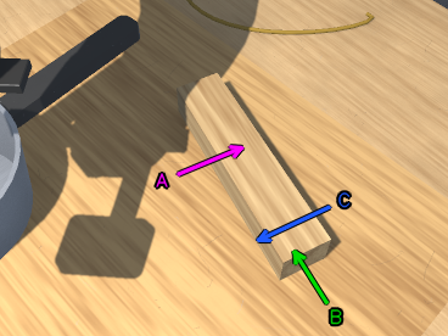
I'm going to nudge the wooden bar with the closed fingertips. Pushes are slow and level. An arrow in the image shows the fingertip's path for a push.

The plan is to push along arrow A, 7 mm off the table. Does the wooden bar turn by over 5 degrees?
Yes.
